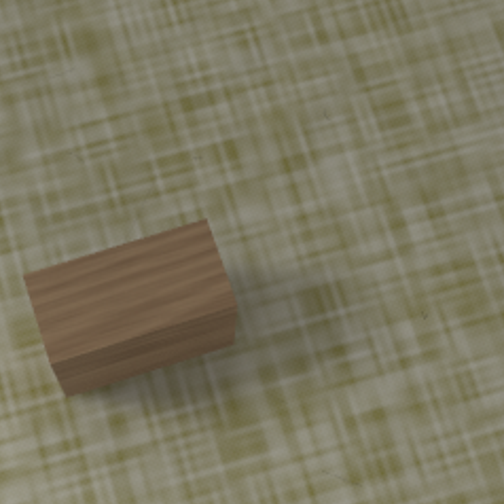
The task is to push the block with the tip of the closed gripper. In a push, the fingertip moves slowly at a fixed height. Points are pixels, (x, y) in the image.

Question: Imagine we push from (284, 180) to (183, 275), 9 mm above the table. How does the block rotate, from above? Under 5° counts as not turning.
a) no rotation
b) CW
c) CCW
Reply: a
